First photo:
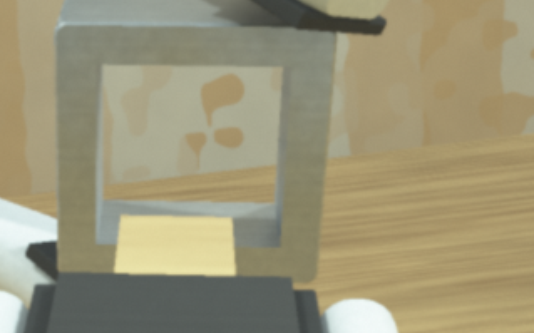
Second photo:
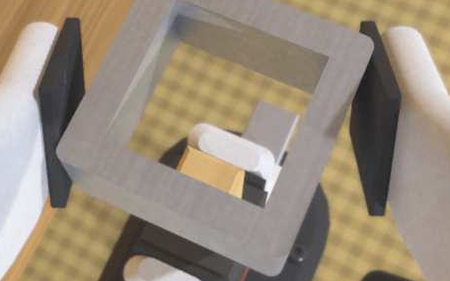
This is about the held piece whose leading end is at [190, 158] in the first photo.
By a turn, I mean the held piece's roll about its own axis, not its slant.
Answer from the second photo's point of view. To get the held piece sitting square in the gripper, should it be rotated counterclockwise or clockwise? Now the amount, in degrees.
23 degrees counterclockwise
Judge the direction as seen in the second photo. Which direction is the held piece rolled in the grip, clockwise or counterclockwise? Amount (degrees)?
23 degrees clockwise
